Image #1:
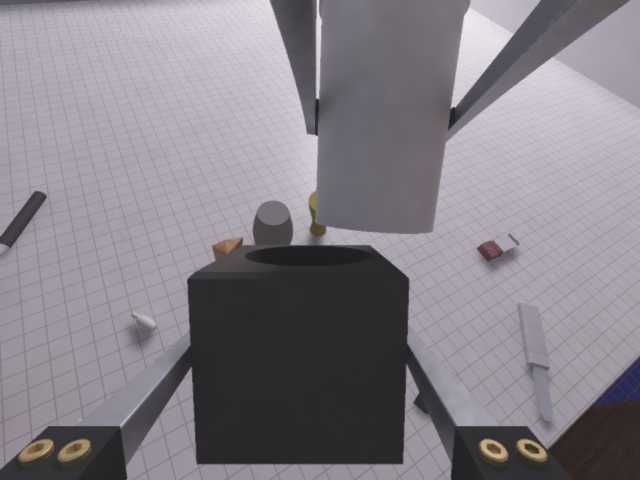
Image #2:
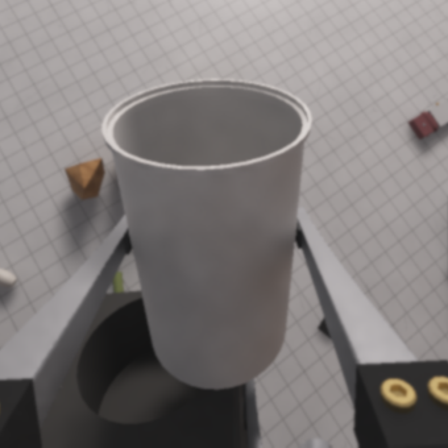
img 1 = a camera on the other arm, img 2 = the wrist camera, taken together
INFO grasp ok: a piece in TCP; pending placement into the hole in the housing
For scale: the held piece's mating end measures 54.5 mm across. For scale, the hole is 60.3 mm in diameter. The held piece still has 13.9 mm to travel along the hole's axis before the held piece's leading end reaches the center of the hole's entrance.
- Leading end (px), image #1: [372, 225]
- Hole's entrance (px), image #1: [308, 253]
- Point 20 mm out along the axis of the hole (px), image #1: [308, 212]
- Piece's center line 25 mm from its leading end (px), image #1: [377, 171]
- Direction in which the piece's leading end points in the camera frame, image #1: [-0.06, 0.99, 0.16]
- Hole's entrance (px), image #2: [151, 348]
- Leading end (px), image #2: [219, 321]
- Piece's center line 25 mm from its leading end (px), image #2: [217, 277]
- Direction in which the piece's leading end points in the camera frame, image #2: [0.00, 0.89, 0.46]
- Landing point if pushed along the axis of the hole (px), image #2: [222, 345]
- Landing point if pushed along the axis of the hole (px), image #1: [371, 254]

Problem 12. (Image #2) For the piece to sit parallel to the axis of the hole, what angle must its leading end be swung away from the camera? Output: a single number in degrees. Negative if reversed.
-3.1

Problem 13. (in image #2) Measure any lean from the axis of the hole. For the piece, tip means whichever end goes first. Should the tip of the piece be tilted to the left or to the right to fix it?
The tip should be tilted to the right.

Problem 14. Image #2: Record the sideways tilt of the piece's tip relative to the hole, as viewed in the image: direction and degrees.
Left, 2.7°
